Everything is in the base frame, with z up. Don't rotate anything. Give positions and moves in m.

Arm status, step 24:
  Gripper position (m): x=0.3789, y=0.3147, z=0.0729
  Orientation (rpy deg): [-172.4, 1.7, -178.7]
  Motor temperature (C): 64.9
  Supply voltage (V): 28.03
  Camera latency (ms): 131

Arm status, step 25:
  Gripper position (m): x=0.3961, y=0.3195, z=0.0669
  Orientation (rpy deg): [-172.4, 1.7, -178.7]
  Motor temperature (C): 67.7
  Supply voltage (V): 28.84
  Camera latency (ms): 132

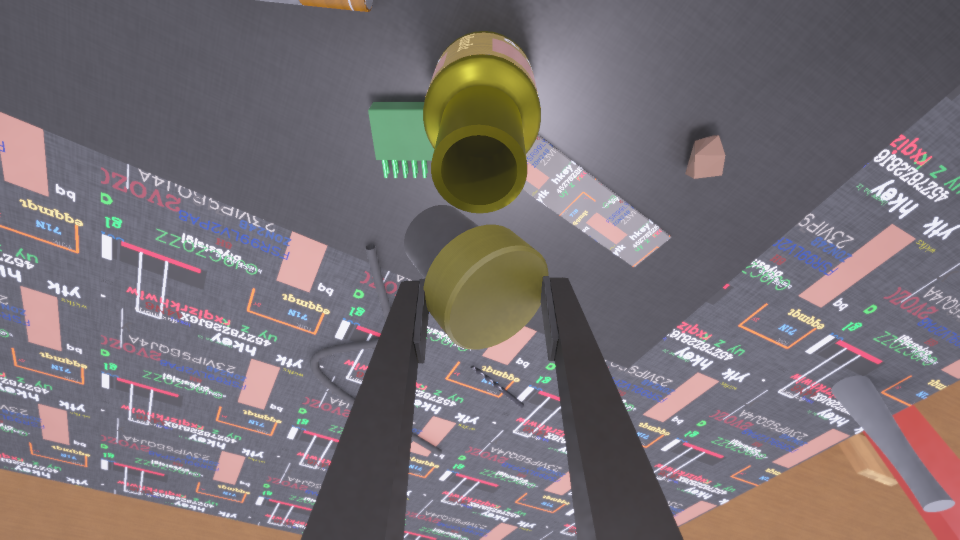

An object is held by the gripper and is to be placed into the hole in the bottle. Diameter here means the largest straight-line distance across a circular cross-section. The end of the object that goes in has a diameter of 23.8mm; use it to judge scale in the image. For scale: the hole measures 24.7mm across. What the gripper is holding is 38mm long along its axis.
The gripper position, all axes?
x=0.3961, y=0.3195, z=0.0669

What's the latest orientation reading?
[-172.4, 1.7, -178.7]
